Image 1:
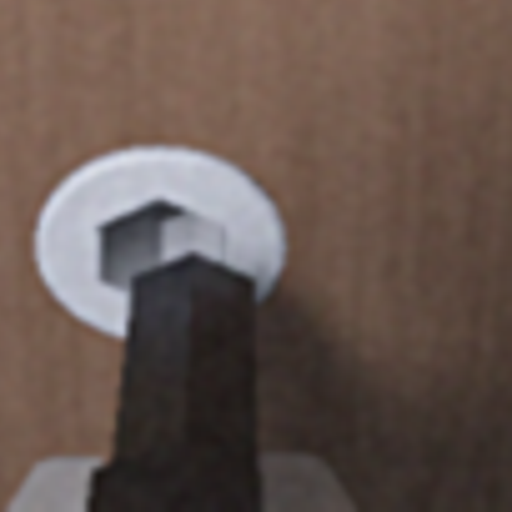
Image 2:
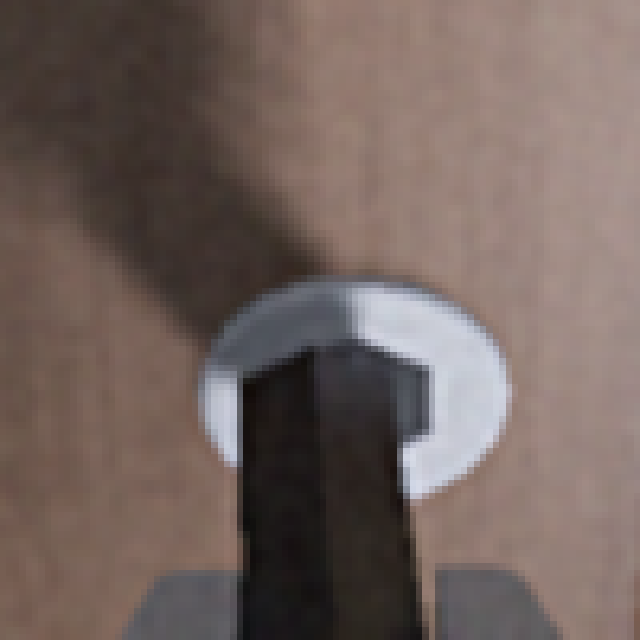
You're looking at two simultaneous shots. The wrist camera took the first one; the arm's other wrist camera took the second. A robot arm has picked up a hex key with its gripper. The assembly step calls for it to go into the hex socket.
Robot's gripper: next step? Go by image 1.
Tilt the hex key's tail end 2.5° right, pivoting on its tip. Move the hex key 2 mm left and 2 mm closer to the camera. Then guide it straight in.
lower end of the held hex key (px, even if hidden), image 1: (193, 299)
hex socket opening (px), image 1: (161, 254)
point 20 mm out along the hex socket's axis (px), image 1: (161, 443)
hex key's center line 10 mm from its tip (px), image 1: (189, 391)
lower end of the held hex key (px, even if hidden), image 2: (313, 404)
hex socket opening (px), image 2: (353, 403)
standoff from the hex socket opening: 3 mm
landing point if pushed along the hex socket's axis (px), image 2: (313, 375)
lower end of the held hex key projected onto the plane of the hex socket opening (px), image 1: (193, 276)
